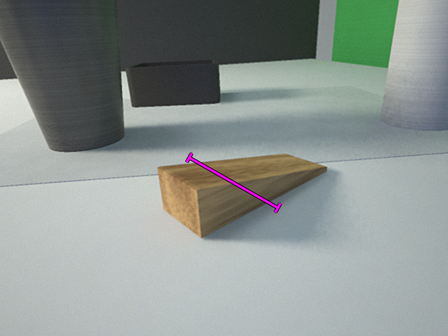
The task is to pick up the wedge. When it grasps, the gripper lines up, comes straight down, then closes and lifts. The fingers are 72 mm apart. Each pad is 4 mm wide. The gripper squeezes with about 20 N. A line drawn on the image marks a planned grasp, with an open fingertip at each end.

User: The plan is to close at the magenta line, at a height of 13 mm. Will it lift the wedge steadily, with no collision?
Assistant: Yes
